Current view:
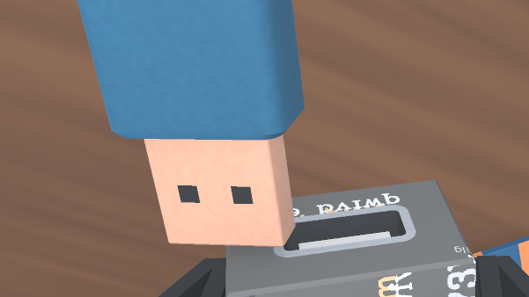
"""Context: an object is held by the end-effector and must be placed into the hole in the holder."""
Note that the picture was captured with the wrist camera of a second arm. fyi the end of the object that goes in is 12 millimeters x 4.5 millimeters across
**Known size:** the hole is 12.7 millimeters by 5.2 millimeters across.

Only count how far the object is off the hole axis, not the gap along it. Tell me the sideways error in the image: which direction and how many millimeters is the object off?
Left, 11.2 mm
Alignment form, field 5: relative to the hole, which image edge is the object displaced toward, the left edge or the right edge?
Left edge
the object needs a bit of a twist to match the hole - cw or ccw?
ccw
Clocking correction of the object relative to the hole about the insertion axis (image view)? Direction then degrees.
CCW 19 deg
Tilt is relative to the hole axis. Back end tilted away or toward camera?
away
